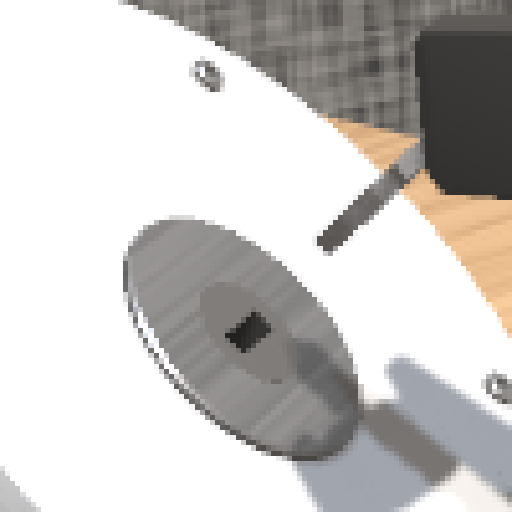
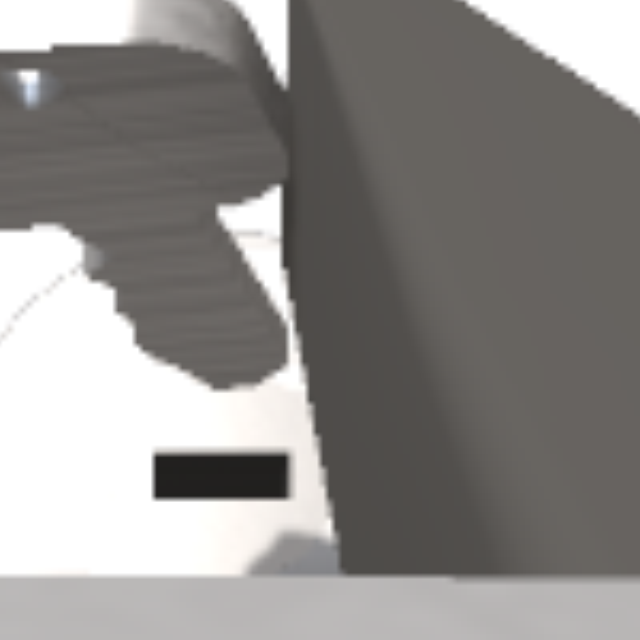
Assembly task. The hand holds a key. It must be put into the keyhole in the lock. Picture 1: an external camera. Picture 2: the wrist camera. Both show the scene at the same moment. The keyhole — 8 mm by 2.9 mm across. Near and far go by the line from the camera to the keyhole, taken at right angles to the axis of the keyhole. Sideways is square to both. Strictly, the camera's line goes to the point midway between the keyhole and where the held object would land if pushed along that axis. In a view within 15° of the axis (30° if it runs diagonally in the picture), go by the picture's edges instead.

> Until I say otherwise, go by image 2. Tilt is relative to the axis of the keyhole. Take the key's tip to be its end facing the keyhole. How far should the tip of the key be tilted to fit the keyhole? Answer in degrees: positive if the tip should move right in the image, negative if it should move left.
-16°
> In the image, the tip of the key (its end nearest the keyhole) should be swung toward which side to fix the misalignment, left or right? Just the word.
left
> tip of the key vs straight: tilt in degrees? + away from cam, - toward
+4°
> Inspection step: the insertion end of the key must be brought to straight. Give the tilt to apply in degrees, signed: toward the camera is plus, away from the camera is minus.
4°
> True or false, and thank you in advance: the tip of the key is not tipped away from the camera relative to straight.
False
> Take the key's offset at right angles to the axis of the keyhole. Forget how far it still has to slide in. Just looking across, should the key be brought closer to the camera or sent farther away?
closer
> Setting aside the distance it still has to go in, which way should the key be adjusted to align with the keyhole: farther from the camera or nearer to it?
Nearer
